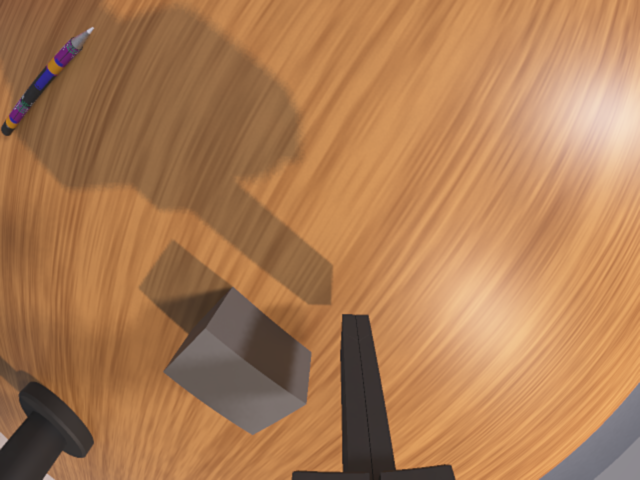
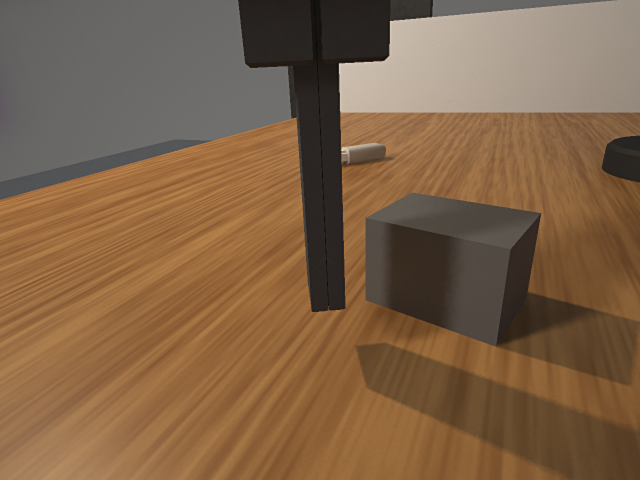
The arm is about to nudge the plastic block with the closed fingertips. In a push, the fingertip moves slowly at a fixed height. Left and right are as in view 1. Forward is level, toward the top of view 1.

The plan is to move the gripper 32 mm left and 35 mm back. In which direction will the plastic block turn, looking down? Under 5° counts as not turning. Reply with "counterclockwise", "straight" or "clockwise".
clockwise

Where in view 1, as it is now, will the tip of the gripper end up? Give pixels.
[277, 392]

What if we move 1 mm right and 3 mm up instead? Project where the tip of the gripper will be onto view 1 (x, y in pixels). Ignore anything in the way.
[356, 337]

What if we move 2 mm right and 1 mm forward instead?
[358, 332]
